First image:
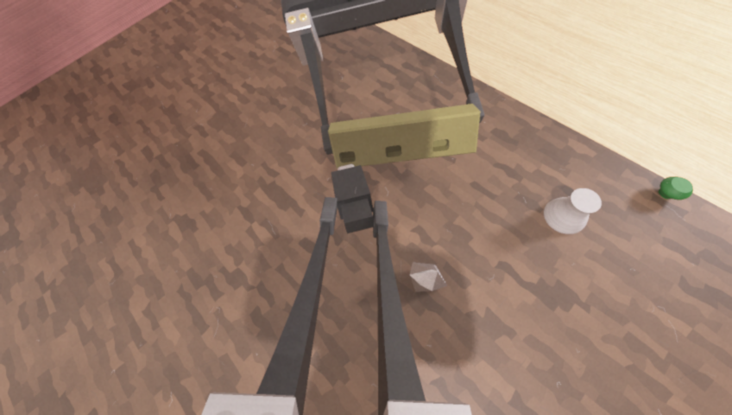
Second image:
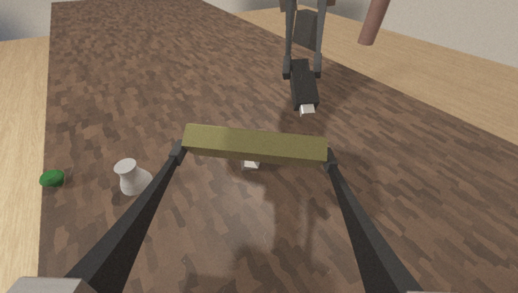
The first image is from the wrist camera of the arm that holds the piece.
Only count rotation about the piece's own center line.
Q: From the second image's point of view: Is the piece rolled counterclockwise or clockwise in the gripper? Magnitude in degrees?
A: clockwise, 14 deg
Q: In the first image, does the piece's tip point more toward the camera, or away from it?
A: away
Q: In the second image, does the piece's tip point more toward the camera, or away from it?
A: toward
